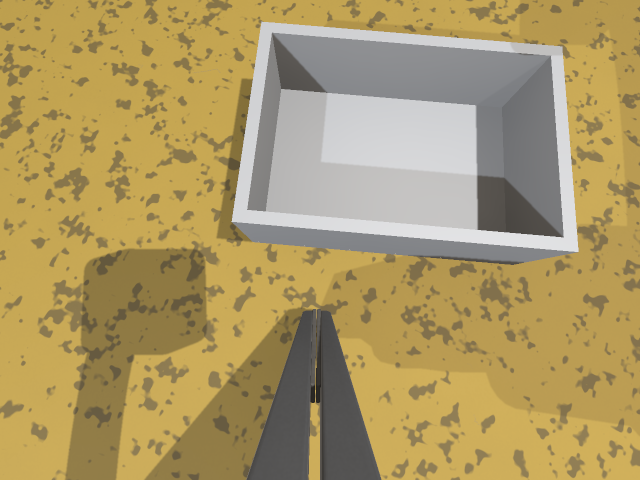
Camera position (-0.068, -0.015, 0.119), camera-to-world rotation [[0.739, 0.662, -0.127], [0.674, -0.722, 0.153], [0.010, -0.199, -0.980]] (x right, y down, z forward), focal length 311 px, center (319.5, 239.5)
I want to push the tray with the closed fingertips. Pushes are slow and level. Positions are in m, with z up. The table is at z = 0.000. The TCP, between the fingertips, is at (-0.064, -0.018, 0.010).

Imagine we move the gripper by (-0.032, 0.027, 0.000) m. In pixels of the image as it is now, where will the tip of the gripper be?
(302, 201)

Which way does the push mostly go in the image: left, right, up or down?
up

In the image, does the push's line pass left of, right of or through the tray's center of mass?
Left of it

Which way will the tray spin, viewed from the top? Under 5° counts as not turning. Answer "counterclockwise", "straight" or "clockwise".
clockwise
